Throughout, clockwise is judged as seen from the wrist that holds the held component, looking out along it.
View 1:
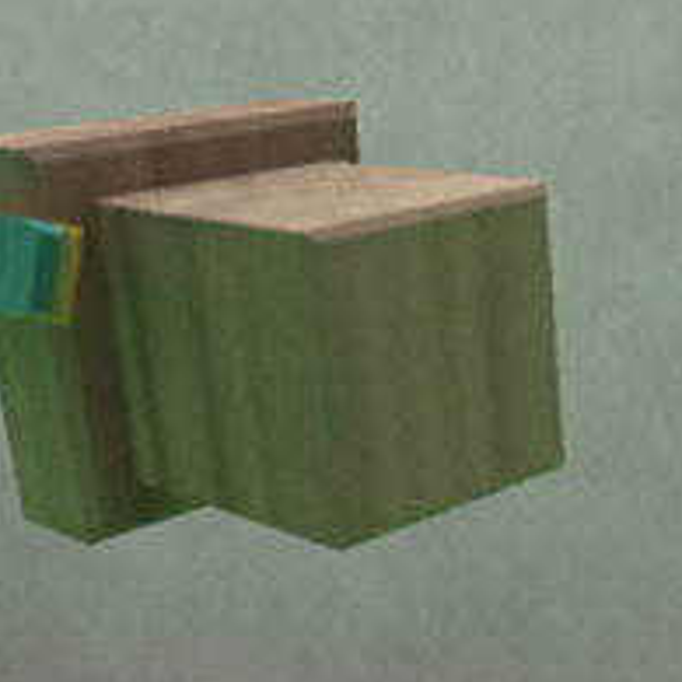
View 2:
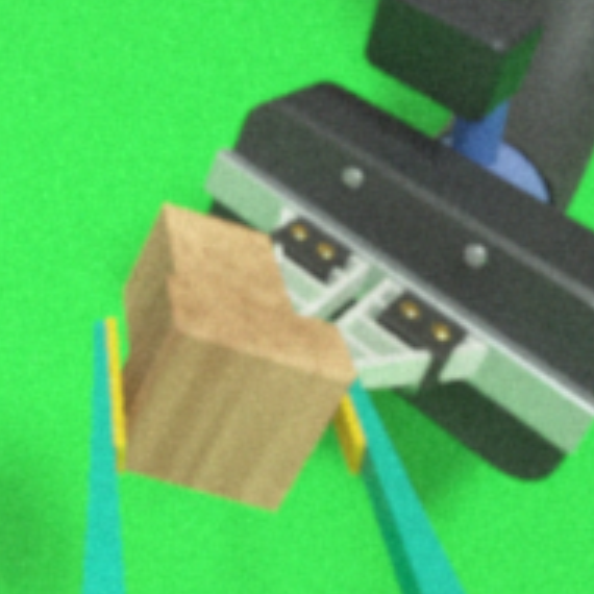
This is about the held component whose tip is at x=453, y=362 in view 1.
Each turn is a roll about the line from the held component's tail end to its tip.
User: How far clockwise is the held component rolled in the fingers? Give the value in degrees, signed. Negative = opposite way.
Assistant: +20
